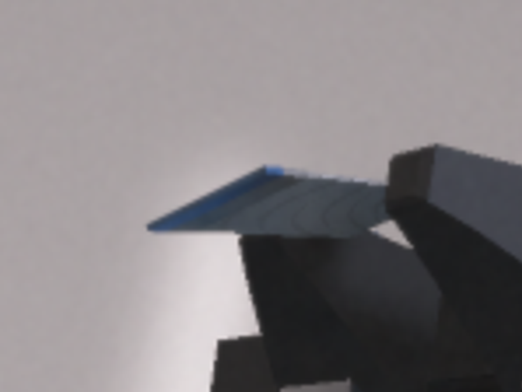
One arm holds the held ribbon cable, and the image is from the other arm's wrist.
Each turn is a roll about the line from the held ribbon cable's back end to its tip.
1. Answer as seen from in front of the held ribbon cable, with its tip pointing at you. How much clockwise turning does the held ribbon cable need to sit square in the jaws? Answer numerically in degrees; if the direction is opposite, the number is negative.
9
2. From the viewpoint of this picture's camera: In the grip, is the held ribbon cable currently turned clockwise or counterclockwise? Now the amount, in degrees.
9° counterclockwise
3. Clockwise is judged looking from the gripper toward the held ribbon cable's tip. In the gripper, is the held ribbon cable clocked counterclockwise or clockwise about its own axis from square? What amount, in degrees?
9° clockwise
